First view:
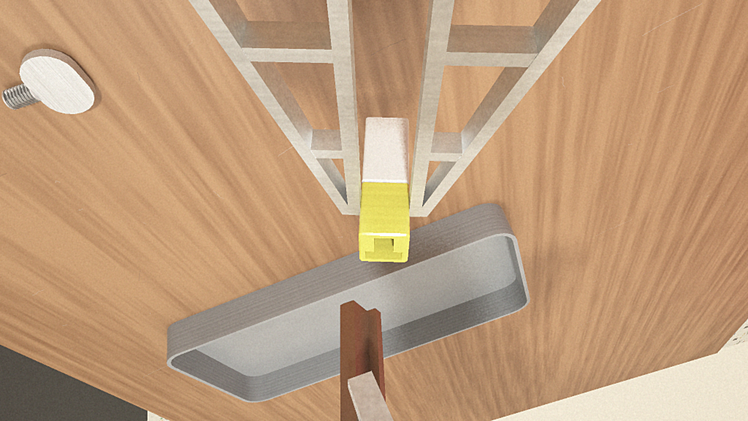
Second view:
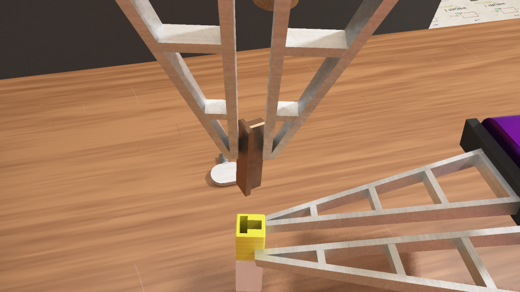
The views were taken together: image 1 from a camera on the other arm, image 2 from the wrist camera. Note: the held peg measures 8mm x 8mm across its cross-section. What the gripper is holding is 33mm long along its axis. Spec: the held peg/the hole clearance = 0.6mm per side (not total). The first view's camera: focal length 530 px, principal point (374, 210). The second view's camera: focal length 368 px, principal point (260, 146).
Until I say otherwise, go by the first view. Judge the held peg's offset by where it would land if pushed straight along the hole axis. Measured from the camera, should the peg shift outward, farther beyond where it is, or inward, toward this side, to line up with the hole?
Inward
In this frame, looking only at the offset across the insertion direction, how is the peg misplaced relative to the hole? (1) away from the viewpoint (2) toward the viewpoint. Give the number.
1
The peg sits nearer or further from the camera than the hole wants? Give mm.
Further, 1.0 mm.
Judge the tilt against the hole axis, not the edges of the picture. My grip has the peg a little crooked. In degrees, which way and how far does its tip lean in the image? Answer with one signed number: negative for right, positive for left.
4.3°
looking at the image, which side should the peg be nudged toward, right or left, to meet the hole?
right
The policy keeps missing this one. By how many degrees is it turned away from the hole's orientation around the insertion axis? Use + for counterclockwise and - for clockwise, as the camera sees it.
30.0°
